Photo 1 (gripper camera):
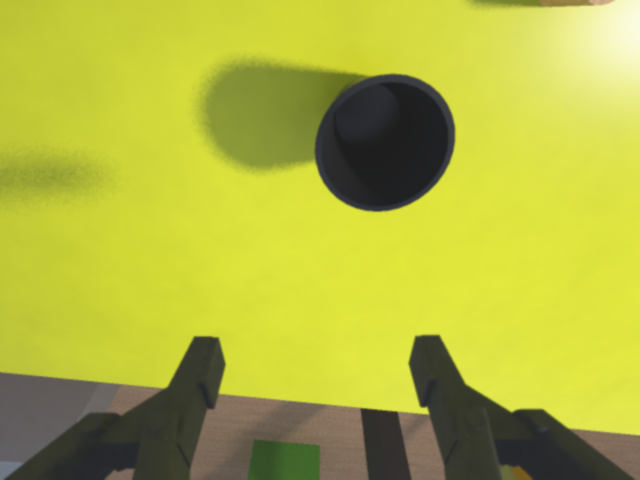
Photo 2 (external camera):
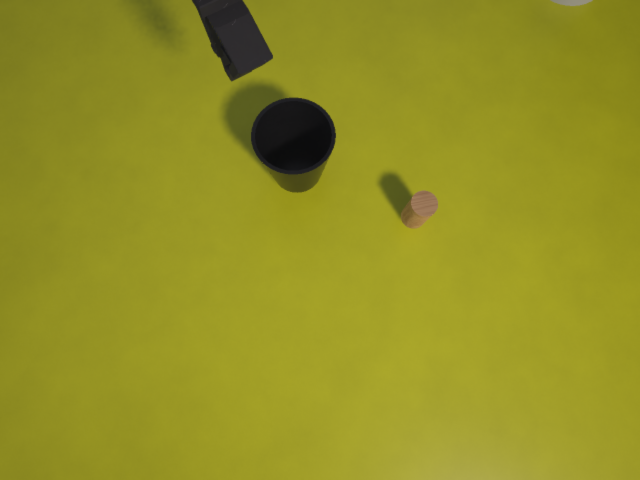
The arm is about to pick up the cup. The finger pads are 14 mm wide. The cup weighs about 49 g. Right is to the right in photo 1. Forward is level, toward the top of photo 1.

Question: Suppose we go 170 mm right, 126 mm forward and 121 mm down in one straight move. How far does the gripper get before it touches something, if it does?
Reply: All the way
